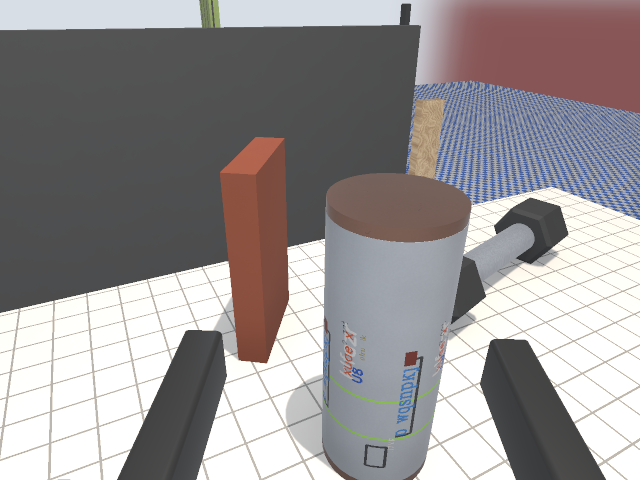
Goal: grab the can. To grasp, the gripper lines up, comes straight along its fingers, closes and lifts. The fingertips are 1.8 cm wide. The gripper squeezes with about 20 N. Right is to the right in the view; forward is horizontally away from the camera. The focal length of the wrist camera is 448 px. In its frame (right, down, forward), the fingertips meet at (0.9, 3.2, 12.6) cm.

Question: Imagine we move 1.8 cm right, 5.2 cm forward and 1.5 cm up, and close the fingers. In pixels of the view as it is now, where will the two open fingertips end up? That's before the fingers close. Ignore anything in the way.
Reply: (298, 223) and (495, 228)

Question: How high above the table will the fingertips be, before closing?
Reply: 12.5 cm

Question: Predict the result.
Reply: It's held firmly, and lifts cleanly.
